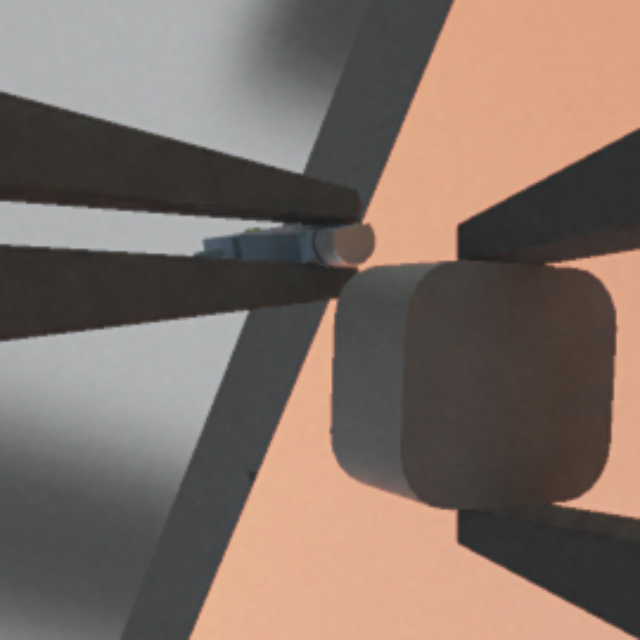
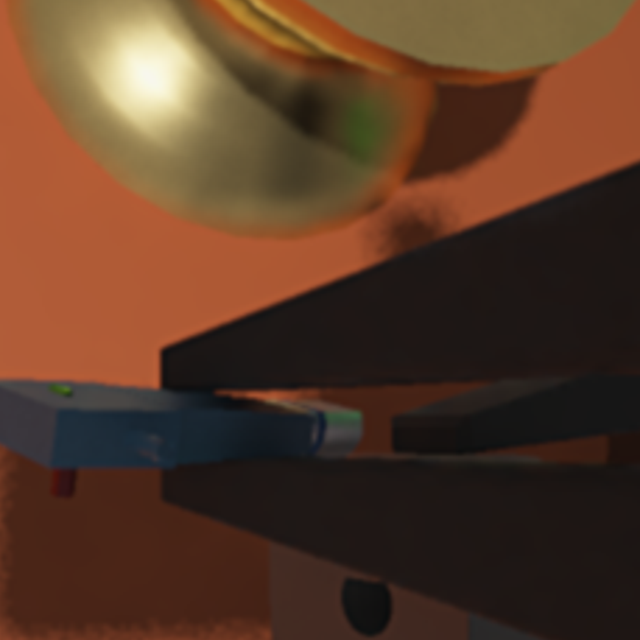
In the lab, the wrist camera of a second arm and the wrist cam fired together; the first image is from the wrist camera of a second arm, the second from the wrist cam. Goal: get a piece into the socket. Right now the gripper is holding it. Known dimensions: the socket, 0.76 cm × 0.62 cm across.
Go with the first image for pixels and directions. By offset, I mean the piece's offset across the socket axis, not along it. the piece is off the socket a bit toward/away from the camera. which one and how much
toward, 6 mm
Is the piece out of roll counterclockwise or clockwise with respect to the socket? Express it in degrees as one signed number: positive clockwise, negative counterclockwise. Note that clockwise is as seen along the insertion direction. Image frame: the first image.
12
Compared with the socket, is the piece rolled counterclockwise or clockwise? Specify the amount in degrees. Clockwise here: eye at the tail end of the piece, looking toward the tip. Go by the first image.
12° clockwise
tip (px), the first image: (354, 240)
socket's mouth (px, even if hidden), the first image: (426, 391)
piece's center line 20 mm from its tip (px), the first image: (289, 244)
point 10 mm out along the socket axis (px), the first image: (386, 385)
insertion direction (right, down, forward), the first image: [0.45, 0.07, -0.89]
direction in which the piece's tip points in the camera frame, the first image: [0.46, 0.10, -0.88]
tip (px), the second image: (338, 425)
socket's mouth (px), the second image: (366, 601)
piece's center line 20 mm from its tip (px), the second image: (176, 422)
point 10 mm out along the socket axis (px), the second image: (295, 609)
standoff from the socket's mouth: 9 mm
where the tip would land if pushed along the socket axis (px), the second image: (406, 424)
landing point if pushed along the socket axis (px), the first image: (391, 236)
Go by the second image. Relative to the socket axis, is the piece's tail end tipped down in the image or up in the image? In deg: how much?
1° up
